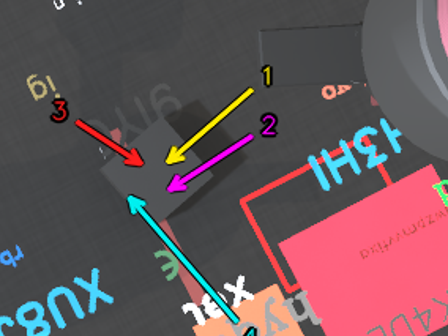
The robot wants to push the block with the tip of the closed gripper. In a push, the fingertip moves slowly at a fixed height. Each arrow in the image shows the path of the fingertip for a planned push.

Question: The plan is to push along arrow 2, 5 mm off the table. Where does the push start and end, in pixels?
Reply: From (250, 136) to (170, 189)

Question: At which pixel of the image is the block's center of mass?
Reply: (155, 172)

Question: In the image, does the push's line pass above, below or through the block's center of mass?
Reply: Below it

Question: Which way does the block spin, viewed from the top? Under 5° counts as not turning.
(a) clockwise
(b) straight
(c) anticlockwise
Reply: a
